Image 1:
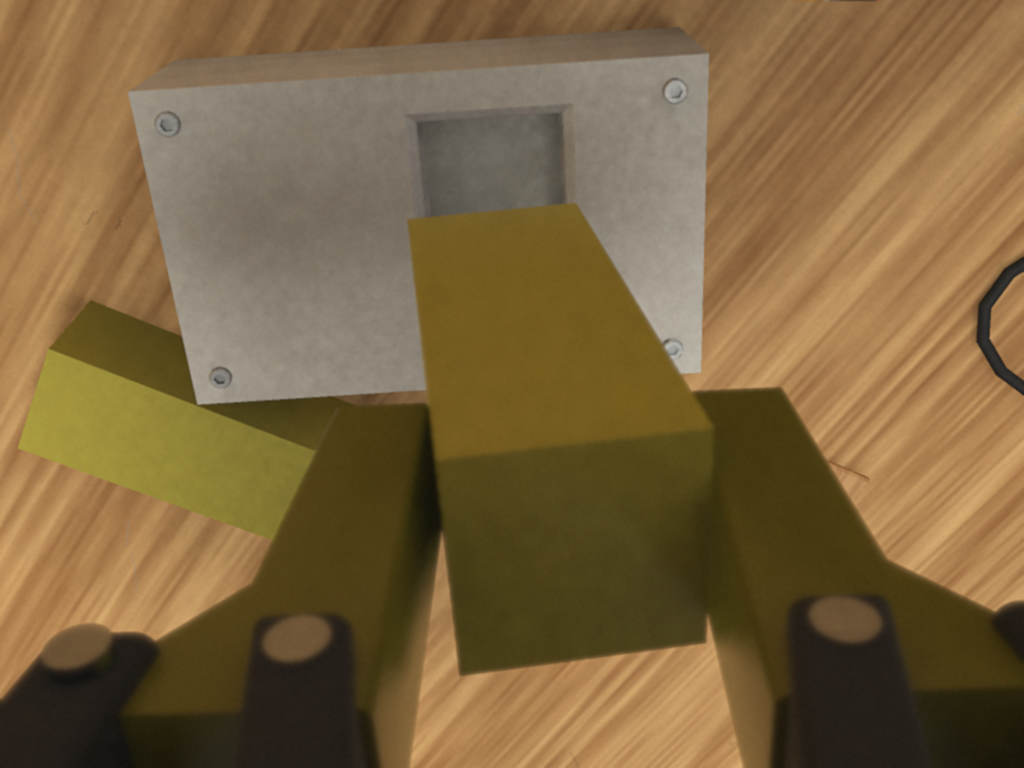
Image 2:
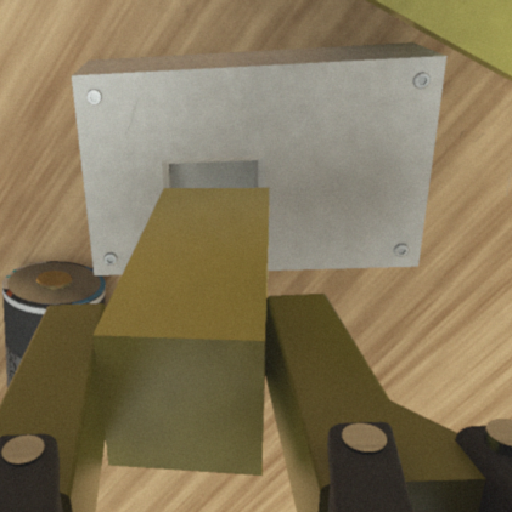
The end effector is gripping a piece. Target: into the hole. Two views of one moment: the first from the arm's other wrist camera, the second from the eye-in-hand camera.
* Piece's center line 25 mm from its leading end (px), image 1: x=520, y=364
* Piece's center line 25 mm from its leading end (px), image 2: x=206, y=284
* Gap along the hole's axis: 3.36 cm
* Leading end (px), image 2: x=216, y=236
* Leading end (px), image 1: x=497, y=289
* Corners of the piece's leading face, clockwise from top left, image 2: x=163, y=188, x=269, y=187, x=267, y=283, x=168, y=281
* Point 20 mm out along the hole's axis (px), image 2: x=215, y=233
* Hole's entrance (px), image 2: x=214, y=206
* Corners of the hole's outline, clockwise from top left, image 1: x=415, y=124, x=563, y=115, x=568, y=254, x=429, y=263
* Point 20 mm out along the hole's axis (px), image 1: x=495, y=229
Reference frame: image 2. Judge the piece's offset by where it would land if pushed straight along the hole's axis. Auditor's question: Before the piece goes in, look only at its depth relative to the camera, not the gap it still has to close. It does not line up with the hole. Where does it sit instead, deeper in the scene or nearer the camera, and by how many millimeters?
Nearer the camera, 4.5 mm
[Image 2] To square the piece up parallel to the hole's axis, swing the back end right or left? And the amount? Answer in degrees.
Right, 5.9°
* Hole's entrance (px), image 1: x=494, y=191
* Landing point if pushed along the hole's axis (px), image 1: x=495, y=217
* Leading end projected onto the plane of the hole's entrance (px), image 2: x=214, y=190
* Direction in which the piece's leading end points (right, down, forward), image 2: [0.16, -0.46, 0.88]
